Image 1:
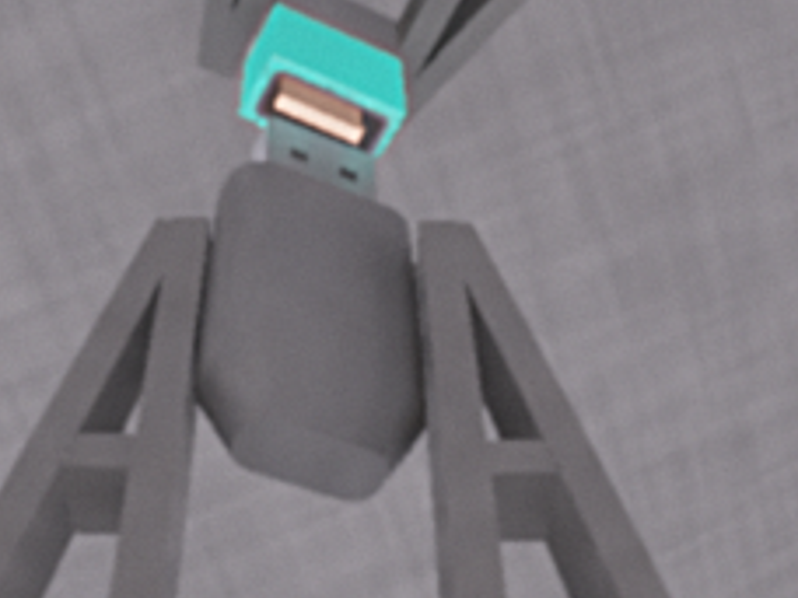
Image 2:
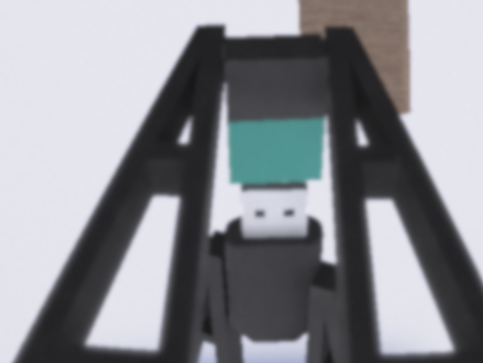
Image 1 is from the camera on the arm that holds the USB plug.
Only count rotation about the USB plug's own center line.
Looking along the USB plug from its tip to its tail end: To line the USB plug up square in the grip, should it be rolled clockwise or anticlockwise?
Clockwise

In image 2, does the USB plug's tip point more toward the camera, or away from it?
Toward
